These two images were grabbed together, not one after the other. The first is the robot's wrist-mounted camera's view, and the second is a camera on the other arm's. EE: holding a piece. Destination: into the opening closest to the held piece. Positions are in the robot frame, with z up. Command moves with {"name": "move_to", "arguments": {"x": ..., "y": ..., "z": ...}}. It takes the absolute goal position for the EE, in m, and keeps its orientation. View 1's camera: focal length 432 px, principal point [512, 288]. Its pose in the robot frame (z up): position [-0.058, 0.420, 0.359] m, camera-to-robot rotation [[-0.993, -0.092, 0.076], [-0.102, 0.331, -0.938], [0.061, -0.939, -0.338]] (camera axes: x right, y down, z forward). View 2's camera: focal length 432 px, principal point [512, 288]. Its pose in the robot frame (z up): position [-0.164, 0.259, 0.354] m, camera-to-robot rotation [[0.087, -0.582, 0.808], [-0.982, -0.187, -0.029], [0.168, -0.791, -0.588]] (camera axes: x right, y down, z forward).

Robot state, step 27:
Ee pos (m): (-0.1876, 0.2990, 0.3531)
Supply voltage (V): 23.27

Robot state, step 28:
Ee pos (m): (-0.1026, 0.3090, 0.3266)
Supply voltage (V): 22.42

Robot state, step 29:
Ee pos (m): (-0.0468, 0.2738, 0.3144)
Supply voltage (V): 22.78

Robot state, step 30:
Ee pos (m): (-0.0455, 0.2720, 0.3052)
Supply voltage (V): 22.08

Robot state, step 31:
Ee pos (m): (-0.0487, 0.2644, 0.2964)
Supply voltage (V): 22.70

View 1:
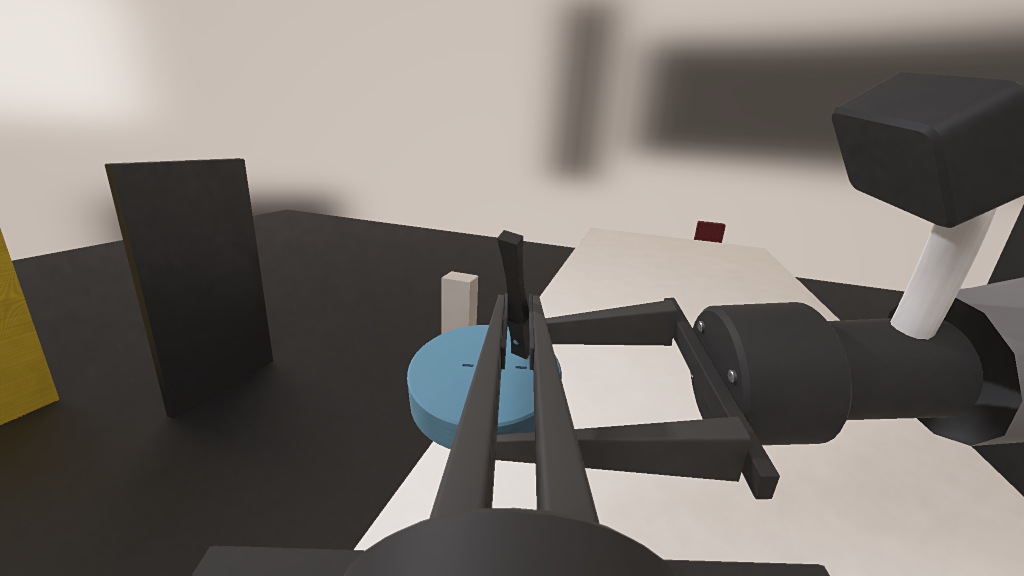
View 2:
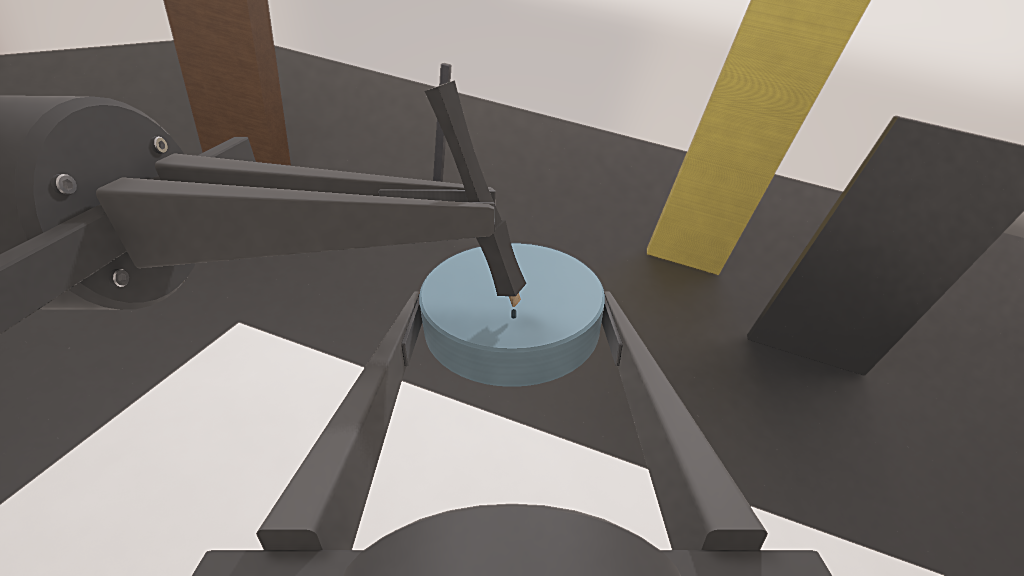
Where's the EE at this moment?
(-0.0487, 0.2644, 0.2964)

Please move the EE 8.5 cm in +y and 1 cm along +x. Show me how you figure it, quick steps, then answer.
Now at (-0.0487, 0.2644, 0.2964)
Move by (0.0100, 0.0850, 0.0000)
x: -0.0487 + 0.0100 = -0.0387
y: 0.2644 + 0.0850 = 0.3494
z: 0.2964 + 0.0000 = 0.2964
=> {"name": "move_to", "arguments": {"x": -0.0387, "y": 0.3494, "z": 0.2964}}
